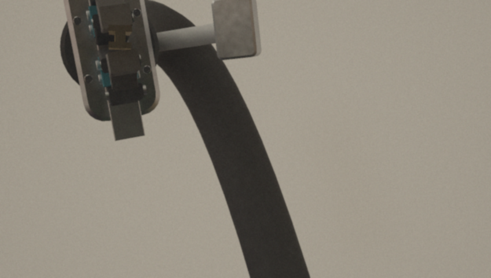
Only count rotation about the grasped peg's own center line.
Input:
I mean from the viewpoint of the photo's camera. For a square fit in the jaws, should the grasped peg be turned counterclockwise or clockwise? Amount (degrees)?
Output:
Counterclockwise, 11°

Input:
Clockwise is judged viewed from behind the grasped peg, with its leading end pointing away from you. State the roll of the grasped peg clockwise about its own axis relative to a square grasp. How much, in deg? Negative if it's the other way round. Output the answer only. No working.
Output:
-11

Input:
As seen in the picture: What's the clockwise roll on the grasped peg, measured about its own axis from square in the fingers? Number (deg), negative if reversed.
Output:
+11
